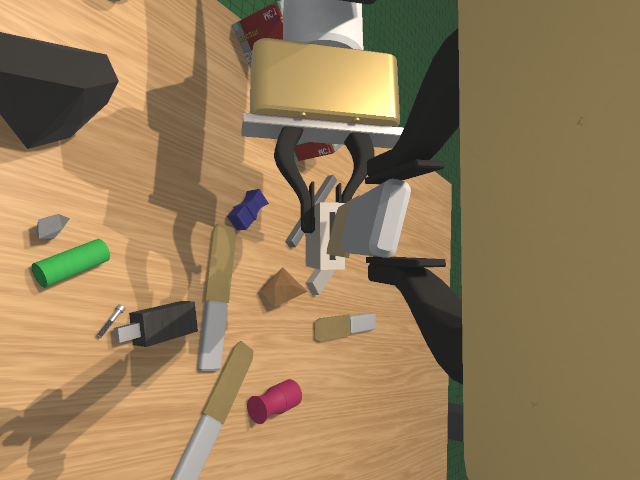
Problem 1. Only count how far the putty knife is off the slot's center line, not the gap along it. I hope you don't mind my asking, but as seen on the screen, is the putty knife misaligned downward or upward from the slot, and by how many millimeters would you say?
Upward, 2.5 mm
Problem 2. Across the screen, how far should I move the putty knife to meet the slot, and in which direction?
1.9 mm to the right
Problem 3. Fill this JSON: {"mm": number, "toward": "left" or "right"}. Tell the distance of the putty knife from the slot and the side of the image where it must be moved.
{"mm": 1.9, "toward": "right"}
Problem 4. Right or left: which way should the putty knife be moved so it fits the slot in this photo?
right
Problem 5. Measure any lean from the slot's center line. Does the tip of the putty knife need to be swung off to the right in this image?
No.
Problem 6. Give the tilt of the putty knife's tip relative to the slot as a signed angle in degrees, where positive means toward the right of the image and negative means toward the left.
+7.0°
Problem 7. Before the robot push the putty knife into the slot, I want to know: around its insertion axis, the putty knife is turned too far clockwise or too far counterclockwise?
Too far clockwise
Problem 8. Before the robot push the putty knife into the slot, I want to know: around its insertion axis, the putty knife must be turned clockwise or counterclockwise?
Counterclockwise
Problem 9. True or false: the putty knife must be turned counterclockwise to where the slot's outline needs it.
True
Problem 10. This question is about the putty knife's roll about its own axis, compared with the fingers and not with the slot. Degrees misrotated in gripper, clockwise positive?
+15.0°
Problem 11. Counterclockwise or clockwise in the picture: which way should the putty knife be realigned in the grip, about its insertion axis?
counterclockwise
